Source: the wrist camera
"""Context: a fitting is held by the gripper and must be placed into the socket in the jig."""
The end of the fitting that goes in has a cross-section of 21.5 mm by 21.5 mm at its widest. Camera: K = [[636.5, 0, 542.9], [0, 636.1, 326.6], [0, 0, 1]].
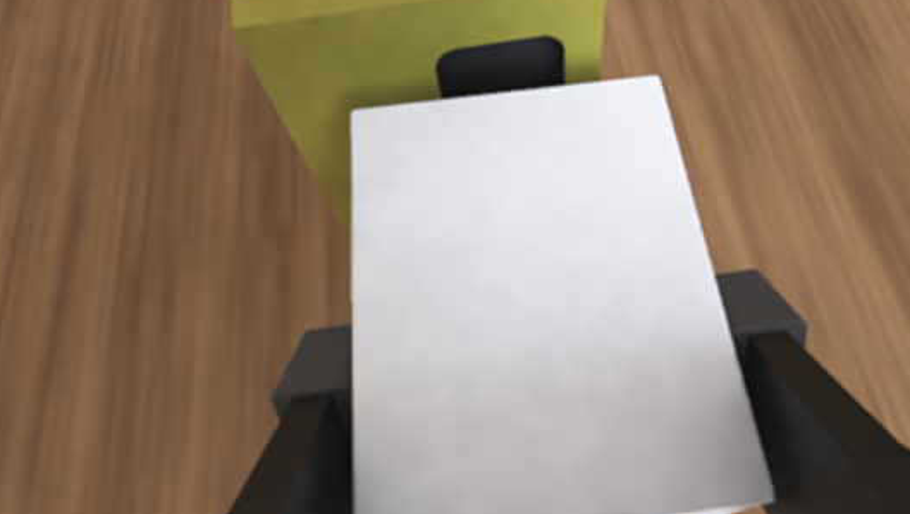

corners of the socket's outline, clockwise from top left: (431, 52), (565, 31), (564, 126), (451, 144)
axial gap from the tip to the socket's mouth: 6 mm
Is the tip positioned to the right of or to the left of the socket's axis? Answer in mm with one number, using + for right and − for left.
-1
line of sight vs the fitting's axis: 52 degrees
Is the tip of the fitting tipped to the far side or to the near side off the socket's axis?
near side
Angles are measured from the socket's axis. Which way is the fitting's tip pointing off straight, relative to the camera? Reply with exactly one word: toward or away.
toward
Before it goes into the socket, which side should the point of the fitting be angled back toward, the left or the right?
It should be angled back toward the left.
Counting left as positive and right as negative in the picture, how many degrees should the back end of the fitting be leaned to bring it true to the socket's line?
-3°
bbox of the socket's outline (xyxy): [431, 31, 565, 144]
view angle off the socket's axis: 46 degrees
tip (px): (508, 130)
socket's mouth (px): (503, 92)
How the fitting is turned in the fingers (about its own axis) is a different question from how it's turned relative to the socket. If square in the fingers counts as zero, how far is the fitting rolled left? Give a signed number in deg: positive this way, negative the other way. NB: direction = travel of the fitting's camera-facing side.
-2
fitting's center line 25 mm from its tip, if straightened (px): (533, 248)
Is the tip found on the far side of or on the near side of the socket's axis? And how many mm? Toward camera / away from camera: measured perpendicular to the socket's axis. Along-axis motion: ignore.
3 mm to the far side
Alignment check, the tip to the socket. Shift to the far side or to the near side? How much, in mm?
3 mm to the near side
